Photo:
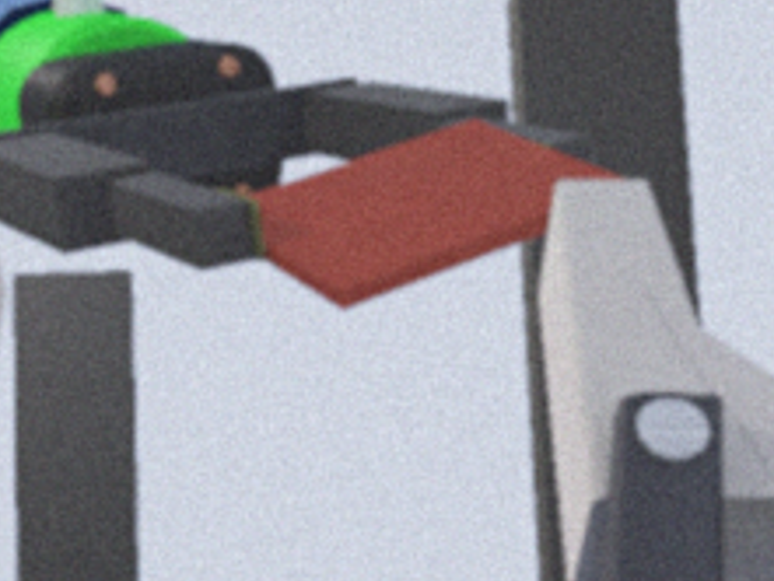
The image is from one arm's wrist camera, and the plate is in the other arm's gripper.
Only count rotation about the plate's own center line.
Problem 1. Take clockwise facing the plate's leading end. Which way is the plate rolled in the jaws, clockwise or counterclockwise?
Counterclockwise
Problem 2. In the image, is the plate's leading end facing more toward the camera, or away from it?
Toward
